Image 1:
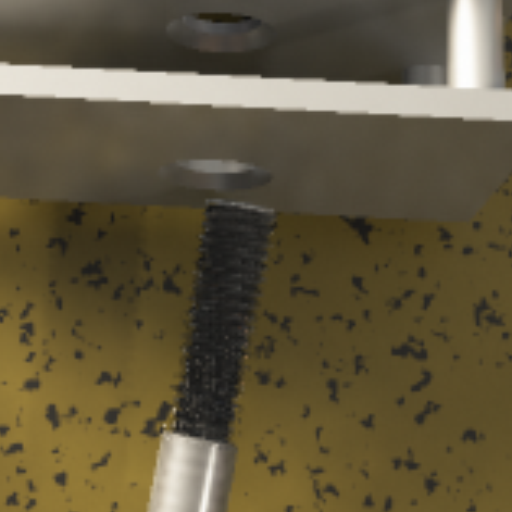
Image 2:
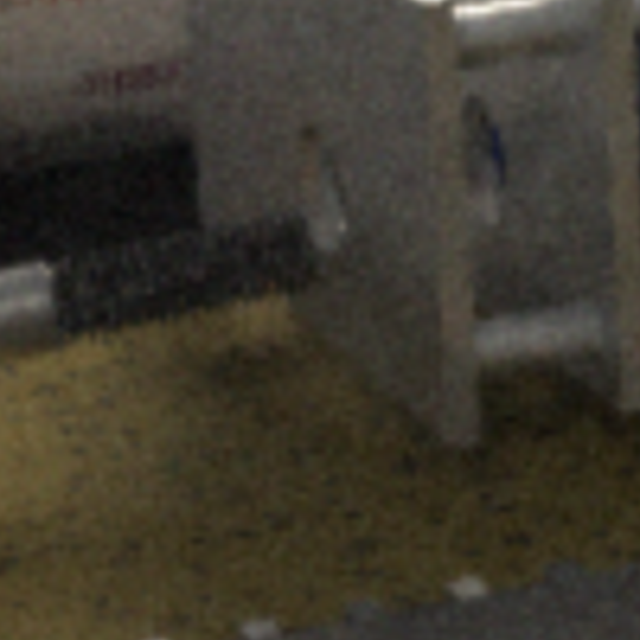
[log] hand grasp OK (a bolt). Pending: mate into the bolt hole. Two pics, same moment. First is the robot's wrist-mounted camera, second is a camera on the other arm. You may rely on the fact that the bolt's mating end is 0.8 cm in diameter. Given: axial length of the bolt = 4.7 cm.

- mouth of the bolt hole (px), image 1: (214, 175)
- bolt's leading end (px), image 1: (241, 207)
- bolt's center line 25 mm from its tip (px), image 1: (197, 452)
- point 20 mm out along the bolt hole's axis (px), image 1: (206, 375)
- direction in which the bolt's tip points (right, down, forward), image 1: [0.19, -0.95, 0.25]
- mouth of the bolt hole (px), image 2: (320, 186)
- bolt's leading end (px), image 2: (312, 246)
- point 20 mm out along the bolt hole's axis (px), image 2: (105, 222)
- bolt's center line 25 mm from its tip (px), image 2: (36, 310)
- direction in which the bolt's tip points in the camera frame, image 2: [0.97, -0.20, 0.15]
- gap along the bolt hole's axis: 2 mm
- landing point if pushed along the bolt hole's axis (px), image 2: (335, 242)
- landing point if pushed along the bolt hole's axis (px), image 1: (242, 187)

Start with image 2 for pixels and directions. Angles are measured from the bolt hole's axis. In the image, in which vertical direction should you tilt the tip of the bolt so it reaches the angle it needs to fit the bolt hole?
Down

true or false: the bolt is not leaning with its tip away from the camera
true

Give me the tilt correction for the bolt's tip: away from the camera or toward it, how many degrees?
Away from the camera, 9°

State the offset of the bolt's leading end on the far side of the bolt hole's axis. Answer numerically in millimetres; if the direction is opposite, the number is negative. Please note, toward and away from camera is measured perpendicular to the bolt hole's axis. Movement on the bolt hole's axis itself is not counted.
-1

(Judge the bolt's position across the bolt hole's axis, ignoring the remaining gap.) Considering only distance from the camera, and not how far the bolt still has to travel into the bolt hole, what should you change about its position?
Move it farther from the camera
